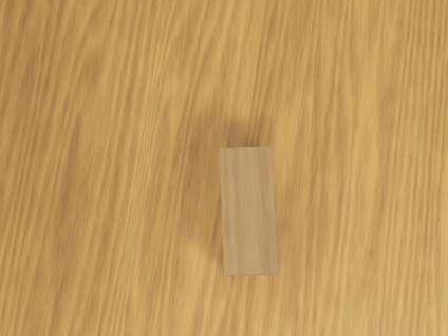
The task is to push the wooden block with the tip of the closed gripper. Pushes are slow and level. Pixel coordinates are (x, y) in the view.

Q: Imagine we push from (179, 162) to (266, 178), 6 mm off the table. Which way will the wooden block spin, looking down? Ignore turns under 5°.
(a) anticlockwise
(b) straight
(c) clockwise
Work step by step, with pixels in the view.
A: In the view, it goes mostly right.
The center of mass is at (248, 214).
The push's line passes above the center of mass.
Pushing right, above the center of mass, turns it clockwise.
Answer: c
